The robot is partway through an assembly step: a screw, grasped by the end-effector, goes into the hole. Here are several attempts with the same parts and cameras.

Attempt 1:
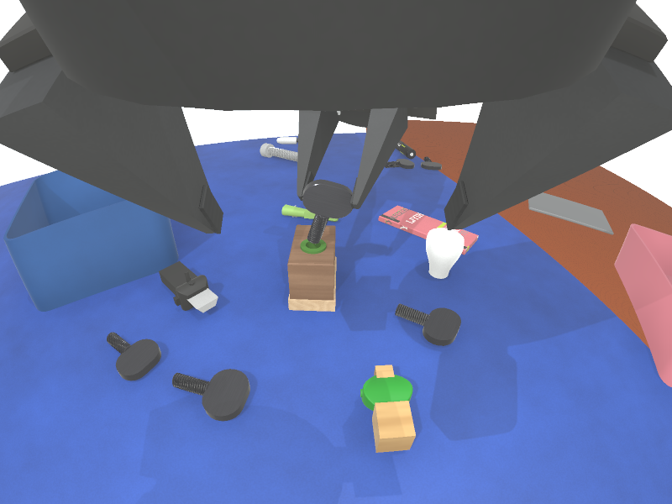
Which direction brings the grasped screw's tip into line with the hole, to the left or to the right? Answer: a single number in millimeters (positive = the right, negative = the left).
-0.1
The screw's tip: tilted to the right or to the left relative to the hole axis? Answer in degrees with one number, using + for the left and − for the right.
17
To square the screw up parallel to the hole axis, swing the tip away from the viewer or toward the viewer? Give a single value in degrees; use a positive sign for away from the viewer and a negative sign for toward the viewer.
-9

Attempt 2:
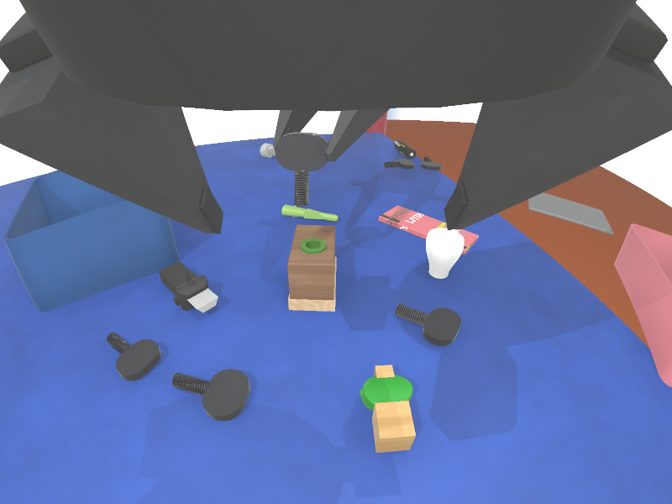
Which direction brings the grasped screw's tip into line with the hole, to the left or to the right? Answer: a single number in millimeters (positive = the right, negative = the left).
6.2
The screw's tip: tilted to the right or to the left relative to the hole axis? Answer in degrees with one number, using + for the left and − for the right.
2
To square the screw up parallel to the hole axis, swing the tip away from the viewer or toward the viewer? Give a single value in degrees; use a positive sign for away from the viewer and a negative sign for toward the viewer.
5

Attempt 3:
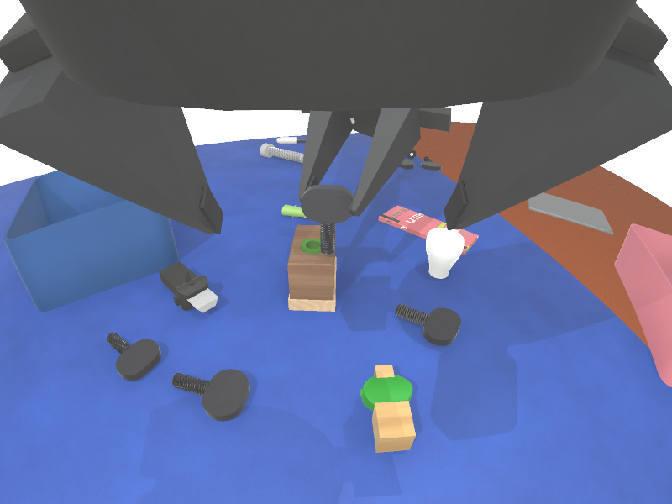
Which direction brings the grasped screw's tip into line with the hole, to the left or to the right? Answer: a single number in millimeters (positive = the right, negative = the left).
-8.2
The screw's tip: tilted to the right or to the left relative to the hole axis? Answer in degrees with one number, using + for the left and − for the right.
0
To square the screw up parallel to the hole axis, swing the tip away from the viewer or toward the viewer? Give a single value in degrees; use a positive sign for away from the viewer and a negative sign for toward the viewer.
0

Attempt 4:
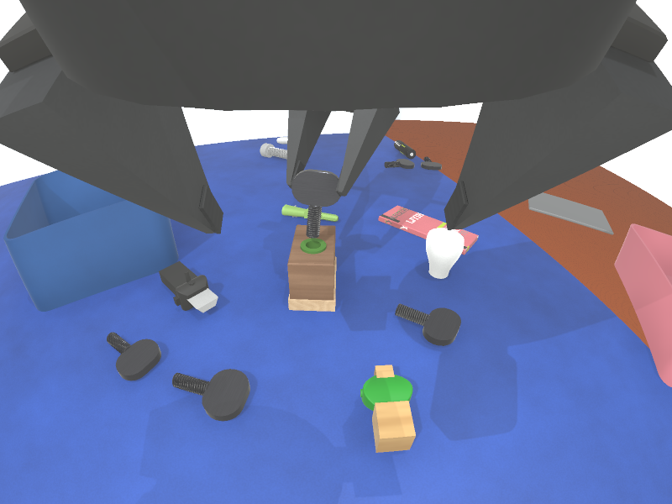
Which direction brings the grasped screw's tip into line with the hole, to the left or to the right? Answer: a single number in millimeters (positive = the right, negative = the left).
0.3
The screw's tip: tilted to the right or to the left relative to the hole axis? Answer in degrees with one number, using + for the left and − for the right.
5
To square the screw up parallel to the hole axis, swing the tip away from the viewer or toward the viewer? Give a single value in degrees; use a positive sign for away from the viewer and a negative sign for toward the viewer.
7

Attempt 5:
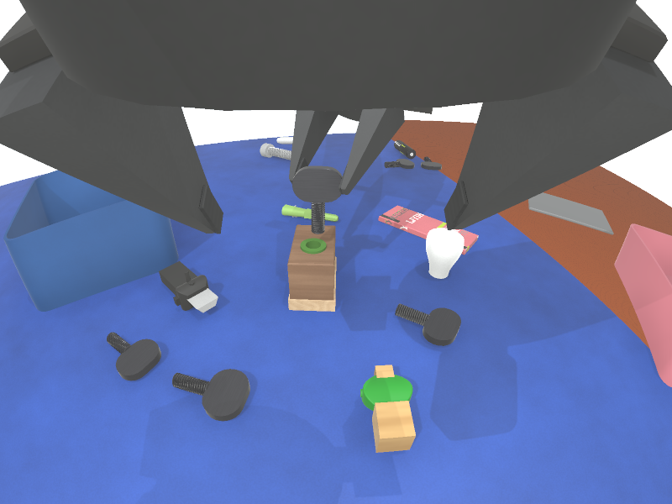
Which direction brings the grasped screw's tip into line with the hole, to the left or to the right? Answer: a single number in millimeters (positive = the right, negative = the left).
-2.9
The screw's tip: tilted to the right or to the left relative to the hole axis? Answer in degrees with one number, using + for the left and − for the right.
0
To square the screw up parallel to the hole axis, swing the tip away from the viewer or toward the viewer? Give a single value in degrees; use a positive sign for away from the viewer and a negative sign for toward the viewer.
2

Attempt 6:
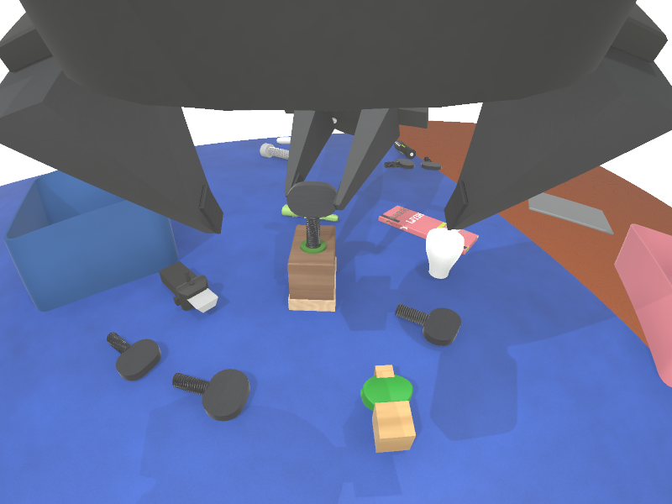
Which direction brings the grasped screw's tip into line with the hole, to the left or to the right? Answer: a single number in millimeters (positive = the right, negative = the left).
0.0
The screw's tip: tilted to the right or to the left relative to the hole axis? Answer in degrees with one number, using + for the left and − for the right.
0
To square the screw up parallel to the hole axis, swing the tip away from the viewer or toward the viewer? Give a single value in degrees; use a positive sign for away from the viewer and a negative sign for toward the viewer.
0

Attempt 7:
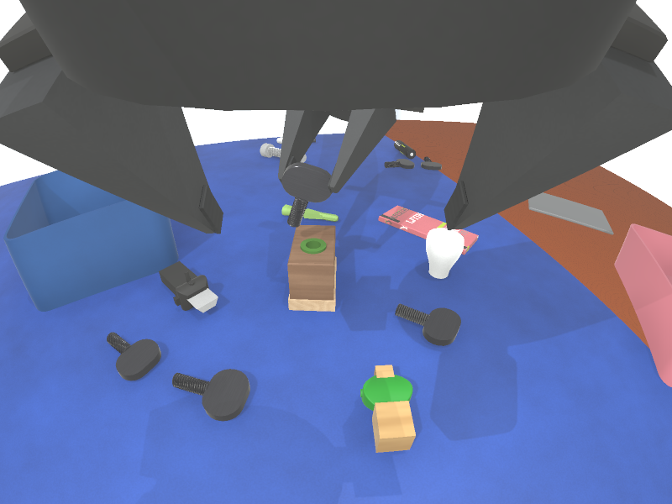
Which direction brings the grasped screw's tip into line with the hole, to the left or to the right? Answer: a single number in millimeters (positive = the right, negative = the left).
11.3
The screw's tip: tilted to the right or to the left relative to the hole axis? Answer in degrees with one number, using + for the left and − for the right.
18
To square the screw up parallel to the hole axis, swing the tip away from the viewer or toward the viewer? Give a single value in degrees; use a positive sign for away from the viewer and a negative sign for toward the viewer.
-10

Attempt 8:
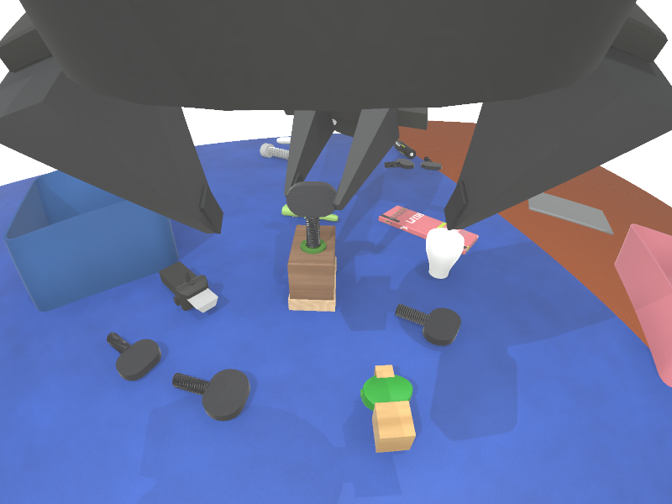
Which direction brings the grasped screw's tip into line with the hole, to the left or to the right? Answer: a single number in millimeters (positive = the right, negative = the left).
0.0
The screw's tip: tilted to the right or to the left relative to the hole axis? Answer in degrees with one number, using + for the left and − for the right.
-1
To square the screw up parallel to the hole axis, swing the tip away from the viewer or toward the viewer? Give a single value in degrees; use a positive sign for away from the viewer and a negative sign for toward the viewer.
0
